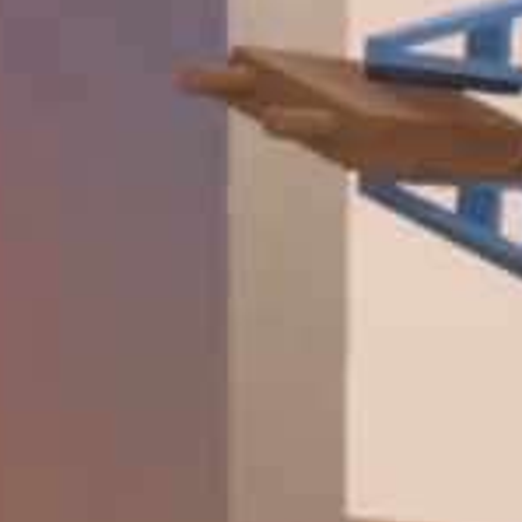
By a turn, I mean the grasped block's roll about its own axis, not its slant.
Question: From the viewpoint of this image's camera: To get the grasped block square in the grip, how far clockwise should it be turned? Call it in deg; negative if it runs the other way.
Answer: -20.4
